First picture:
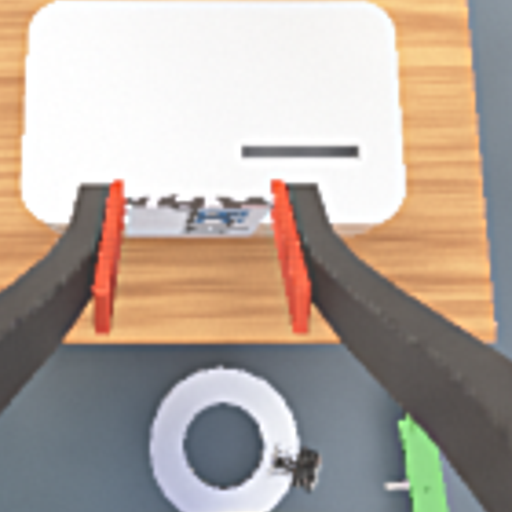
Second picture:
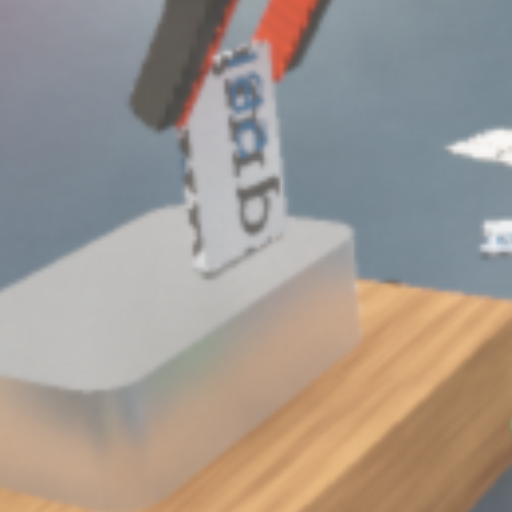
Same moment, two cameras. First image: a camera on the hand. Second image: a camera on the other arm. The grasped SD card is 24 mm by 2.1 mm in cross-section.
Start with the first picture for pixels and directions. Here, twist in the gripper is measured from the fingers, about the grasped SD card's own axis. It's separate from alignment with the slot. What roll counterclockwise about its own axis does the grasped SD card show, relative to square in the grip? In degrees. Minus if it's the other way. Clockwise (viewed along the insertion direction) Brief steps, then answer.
Across its bottom, its midline runs from (125, 229) to (249, 230)
Square in the fingers, that would run from (125, 229) to (249, 230)
So it's rolled about 0°
Answer: 0
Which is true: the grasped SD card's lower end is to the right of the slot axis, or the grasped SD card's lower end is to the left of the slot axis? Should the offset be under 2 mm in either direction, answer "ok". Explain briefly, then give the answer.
Bottom at (187, 230), slot at (301, 151)
Gap along the axis ≈ 11.5 mm
Pushed straight in, it lands at (187, 237)
Its miss has a component of 115.3 px left
Scale that way ≈ 4.83 px/mm
Offset = 115.3 / 4.83 = 23.9 mm
Answer: Left
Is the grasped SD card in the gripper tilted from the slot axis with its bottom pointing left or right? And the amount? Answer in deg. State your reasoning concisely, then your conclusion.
Bottom at (187, 230)
30 mm back along its center line: (199, 203)
If it were straight, that would be at (188, 207)
The difference has a component of 10.4 px right
At about 6.11 px/mm, that's 10.4 / 6.11 = 1.7 mm
Its tail end leans asin(1.7 / 30) = 3° that way, so its bottom points left
Answer: Left, 3°
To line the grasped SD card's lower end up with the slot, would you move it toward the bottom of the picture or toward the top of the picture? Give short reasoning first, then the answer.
Bottom at (187, 230), slot at (301, 151)
Gap along the axis ≈ 11.5 mm
Pushed straight in, it lands at (187, 237)
Its miss has a component of 85.2 px toward the bottom of the picture
Scale that way ≈ 4.8 px/mm
Offset = 85.2 / 4.8 = 17.8 mm
Answer: Up
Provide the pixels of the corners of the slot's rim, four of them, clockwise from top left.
(241, 144), (360, 144), (361, 159), (242, 159)
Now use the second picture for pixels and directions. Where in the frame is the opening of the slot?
(244, 255)
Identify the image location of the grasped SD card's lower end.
(243, 251)
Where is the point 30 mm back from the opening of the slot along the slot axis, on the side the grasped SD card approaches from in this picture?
(223, 96)
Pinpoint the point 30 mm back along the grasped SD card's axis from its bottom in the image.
(222, 67)
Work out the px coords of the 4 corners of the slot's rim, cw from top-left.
(199, 277), (273, 232), (286, 233), (212, 279)
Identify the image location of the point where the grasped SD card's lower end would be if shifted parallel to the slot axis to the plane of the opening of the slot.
(252, 315)
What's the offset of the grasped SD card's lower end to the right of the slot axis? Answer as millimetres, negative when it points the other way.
0.0
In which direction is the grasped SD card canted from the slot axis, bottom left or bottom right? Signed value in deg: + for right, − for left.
-1
